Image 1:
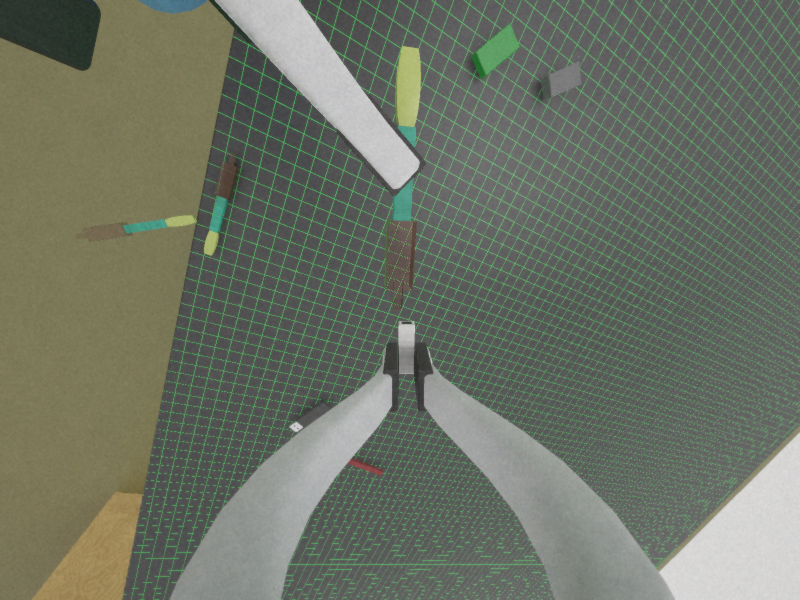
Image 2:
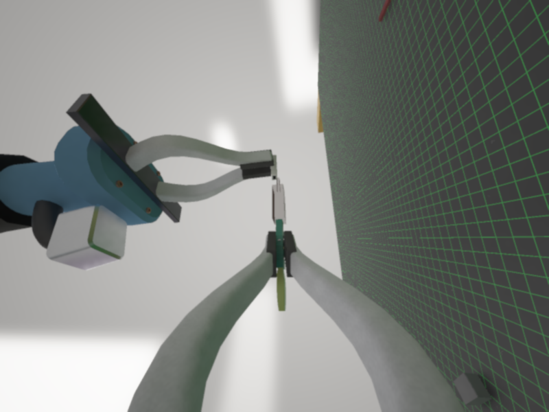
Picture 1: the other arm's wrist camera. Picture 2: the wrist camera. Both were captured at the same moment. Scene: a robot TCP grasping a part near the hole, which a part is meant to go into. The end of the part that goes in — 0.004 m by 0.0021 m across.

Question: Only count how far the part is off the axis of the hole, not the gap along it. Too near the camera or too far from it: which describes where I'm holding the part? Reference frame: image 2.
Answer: Too near the camera.
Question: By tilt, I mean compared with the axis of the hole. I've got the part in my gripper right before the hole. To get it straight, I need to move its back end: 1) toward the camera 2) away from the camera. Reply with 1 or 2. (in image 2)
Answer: 1
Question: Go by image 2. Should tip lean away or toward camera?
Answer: away
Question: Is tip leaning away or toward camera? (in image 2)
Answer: toward
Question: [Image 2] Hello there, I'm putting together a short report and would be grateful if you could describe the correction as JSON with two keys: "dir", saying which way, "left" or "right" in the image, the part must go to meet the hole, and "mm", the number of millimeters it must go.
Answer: {"dir": "left", "mm": 3.2}
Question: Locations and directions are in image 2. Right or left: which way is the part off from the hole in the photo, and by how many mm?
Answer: Right, 3.2 mm
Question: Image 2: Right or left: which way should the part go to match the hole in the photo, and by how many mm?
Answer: Left, 3.2 mm
